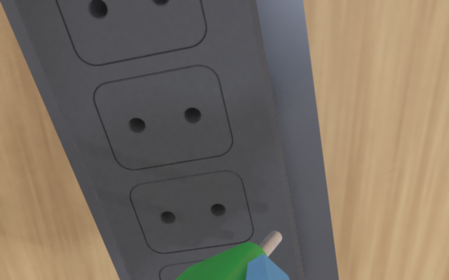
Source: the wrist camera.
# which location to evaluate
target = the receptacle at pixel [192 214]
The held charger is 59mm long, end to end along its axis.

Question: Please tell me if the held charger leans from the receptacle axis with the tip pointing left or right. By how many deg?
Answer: 28° right
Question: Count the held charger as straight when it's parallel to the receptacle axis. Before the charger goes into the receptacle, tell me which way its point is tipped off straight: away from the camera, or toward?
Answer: Away
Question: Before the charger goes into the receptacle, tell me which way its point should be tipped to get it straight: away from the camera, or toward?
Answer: Toward
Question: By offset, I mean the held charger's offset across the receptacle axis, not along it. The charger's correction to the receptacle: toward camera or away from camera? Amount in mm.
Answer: Toward camera, 2.0 mm.
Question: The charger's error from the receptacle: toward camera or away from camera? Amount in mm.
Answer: Away from camera, 2.0 mm.
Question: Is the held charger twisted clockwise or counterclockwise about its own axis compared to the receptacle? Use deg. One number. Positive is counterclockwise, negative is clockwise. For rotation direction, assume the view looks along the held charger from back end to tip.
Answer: 28
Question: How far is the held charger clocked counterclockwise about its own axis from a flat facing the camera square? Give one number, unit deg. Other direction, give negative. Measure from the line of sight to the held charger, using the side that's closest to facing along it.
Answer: -19
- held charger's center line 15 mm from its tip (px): (235,267)
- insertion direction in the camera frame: [0.03, -0.47, 0.88]
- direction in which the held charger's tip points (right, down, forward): [0.49, -0.30, 0.82]
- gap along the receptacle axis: 12.2 mm
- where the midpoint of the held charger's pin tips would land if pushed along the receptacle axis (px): (254,222)
